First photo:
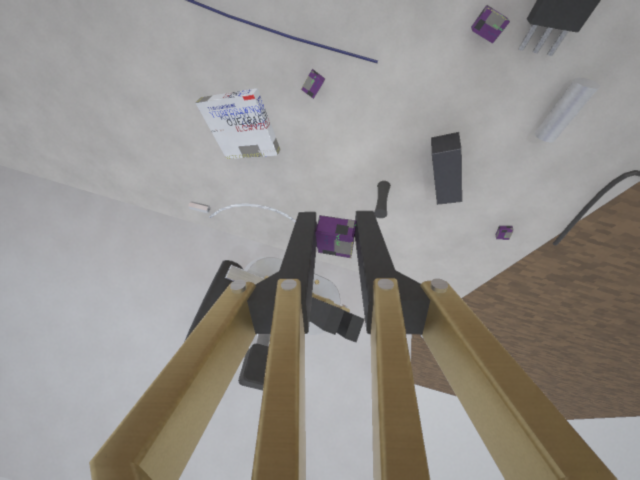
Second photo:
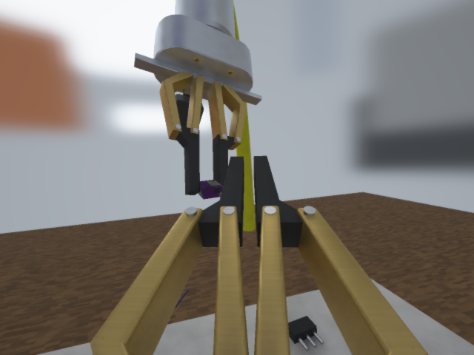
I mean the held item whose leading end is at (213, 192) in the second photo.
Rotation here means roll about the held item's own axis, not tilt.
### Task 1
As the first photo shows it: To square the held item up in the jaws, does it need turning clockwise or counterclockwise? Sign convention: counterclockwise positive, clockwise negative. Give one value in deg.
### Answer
11.2
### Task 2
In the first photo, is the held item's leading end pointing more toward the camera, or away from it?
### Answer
away
